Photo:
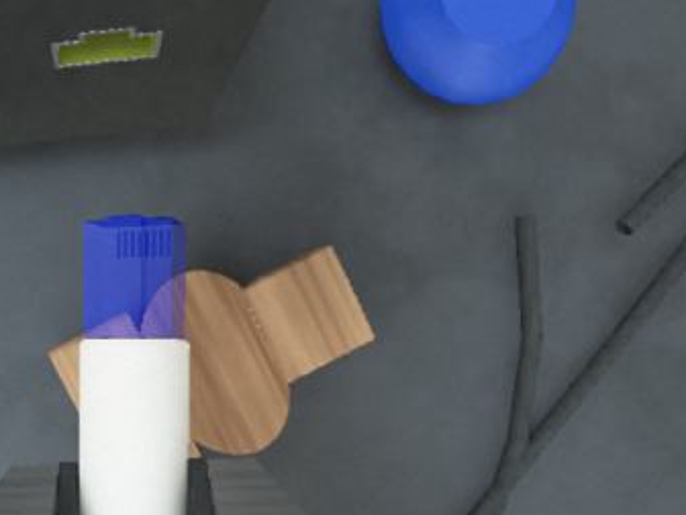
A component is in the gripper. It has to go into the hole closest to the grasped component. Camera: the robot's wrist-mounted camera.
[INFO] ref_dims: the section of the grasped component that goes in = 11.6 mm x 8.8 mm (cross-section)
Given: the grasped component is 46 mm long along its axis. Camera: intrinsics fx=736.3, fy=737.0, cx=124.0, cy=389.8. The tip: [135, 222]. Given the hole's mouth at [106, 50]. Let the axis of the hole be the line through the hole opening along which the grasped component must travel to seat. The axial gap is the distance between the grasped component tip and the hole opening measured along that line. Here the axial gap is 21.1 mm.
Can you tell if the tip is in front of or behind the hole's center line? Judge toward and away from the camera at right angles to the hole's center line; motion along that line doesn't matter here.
behind
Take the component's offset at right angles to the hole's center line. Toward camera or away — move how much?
1.2 mm toward the camera.
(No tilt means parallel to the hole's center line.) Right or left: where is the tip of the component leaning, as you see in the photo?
right
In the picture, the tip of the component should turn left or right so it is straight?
left
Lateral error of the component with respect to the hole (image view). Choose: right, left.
Right
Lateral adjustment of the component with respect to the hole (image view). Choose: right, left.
Left
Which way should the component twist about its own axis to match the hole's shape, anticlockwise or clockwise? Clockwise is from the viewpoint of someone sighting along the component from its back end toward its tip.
clockwise
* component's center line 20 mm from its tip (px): [134, 378]
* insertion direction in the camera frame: [-0.12, -0.99, -0.09]
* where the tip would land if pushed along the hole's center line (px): [116, 52]
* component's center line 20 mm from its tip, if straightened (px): [153, 377]
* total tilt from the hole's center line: 7°
